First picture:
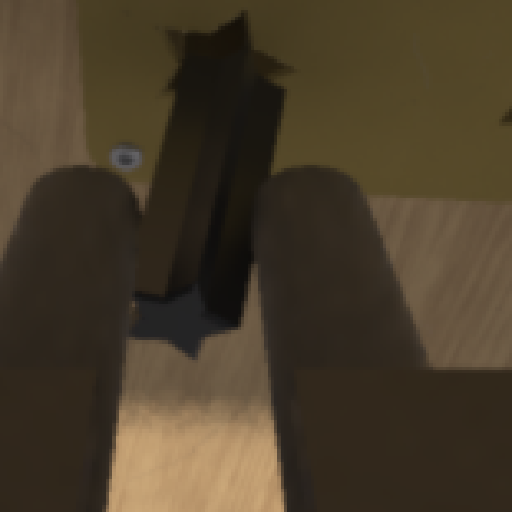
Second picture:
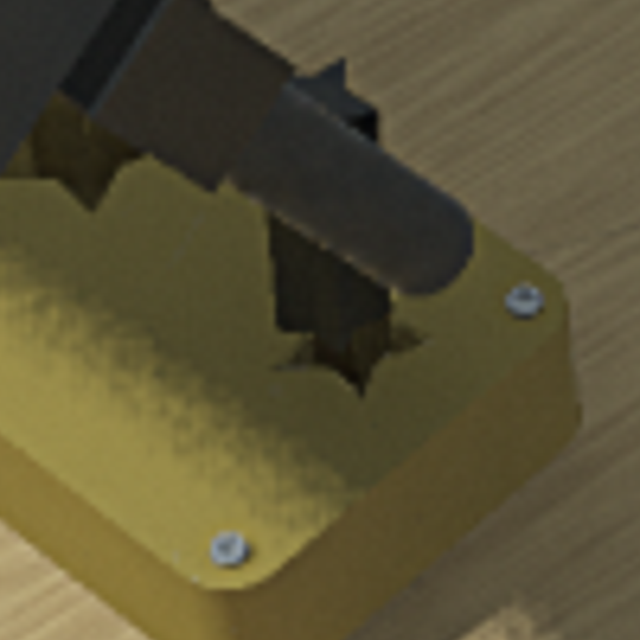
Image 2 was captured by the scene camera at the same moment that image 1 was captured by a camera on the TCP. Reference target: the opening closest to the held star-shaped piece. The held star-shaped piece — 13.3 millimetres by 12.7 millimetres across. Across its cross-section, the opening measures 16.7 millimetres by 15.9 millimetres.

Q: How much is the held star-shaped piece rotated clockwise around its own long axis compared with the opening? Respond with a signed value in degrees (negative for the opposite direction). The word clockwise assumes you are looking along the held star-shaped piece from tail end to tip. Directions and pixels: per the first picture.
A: 0
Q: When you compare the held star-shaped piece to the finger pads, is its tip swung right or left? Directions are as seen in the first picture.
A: right
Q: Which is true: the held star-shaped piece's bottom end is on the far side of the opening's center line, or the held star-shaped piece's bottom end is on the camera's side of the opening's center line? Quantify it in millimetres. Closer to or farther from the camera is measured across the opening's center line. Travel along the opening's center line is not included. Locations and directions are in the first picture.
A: camera's side, 1 mm
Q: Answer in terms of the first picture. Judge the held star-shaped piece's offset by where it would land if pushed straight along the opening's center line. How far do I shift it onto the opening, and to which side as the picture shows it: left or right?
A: 2 mm to the left
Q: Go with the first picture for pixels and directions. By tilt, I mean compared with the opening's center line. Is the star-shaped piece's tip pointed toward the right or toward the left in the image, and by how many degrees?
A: Toward the right, 6°
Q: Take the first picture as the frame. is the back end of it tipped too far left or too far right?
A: left
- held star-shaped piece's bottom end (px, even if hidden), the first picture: (231, 80)
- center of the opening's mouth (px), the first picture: (219, 66)
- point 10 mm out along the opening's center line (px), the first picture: (214, 119)
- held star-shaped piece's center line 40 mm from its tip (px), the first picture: (175, 324)
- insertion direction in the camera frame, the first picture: [0.07, -0.71, 0.70]
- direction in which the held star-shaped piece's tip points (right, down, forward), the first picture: [0.17, -0.70, 0.70]
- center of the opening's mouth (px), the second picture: (350, 334)
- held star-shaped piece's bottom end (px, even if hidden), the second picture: (332, 311)
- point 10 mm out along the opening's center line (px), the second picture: (341, 279)
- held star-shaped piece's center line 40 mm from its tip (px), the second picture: (315, 99)
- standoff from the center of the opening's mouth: 3 mm
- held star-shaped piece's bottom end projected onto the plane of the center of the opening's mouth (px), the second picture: (336, 330)
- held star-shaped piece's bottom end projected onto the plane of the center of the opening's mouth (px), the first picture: (233, 62)
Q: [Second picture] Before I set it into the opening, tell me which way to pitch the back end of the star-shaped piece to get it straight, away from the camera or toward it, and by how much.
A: Away from the camera by 5°
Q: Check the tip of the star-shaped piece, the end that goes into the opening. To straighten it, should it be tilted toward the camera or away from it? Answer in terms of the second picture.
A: Toward the camera
